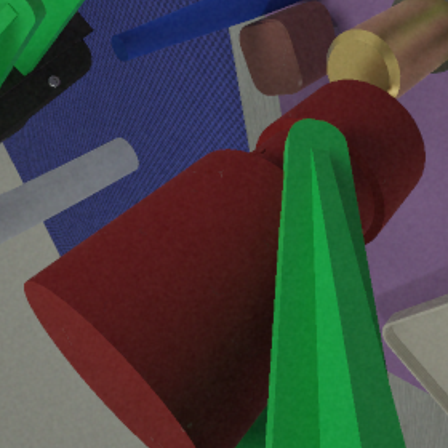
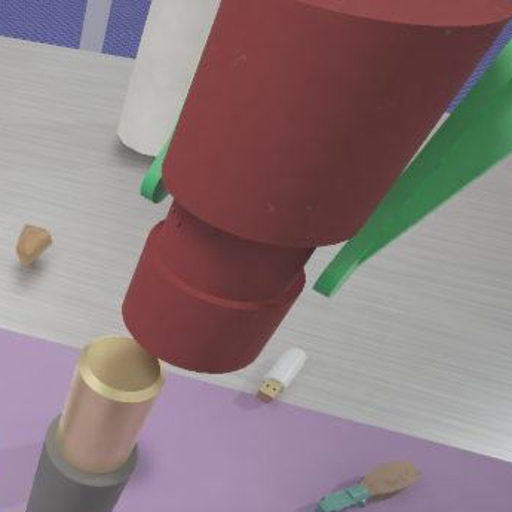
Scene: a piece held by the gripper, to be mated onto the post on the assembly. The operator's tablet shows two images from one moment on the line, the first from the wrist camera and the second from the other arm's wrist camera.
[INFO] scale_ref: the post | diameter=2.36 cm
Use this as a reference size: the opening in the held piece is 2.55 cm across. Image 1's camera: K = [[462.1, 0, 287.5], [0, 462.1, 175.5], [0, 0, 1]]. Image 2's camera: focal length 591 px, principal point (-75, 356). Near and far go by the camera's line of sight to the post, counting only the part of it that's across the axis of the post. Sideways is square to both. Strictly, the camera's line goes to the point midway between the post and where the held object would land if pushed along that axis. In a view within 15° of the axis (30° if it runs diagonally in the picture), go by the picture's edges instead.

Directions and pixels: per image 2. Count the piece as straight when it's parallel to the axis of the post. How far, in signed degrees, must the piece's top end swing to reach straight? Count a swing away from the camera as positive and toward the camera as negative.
-3.1°
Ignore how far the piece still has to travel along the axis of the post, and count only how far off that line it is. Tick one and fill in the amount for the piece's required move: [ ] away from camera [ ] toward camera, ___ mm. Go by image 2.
Toward camera, 10 mm
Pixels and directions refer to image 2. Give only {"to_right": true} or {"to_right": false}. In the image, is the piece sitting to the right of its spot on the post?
{"to_right": true}
